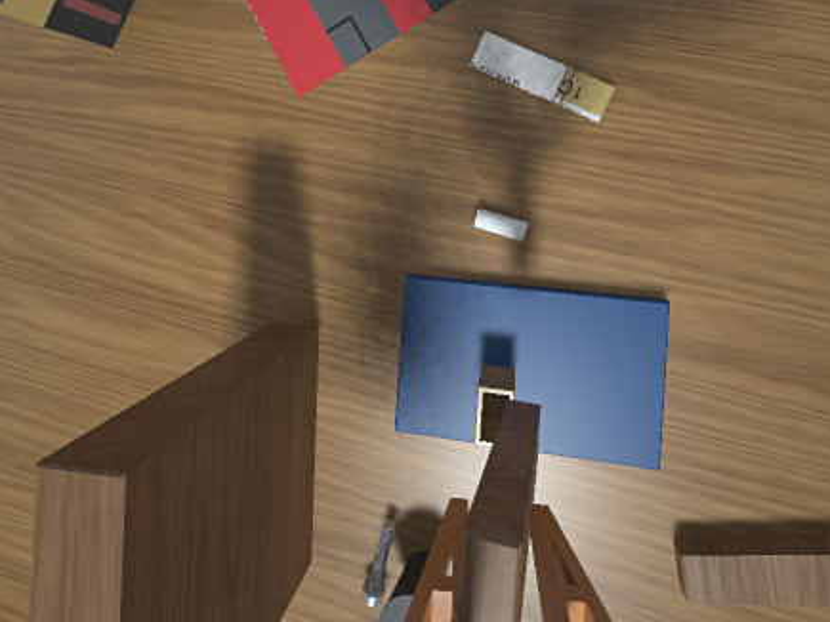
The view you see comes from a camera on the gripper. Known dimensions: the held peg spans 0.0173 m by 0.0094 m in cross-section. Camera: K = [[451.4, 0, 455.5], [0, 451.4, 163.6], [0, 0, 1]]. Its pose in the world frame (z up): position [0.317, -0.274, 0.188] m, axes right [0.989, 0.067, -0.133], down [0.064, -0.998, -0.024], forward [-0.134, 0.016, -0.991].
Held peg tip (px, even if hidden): (522, 432)
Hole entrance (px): (494, 418)
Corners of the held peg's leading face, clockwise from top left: (511, 401), (538, 406), (534, 465), (507, 459)
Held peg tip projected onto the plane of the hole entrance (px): (521, 385)
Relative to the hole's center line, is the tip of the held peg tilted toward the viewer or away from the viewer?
Away
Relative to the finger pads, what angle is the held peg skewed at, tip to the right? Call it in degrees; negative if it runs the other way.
+12
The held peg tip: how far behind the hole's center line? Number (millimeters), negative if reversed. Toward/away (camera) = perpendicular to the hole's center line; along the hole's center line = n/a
-12
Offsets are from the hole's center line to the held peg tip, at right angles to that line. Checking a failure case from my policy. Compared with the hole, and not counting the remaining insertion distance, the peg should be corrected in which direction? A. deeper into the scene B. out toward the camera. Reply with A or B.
A
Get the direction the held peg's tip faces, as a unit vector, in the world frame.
[0.10, -0.15, -0.98]
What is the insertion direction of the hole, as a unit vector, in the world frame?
[0.00, 0.00, -1.00]
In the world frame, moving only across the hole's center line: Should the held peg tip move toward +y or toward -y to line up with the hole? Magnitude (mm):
-y, 13 mm
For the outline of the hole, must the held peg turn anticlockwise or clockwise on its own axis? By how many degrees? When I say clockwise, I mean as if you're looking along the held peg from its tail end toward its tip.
0°
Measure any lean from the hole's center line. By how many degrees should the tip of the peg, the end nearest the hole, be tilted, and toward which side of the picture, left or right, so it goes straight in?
6° to the left
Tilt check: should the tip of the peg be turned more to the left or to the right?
left
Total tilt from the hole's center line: 11°
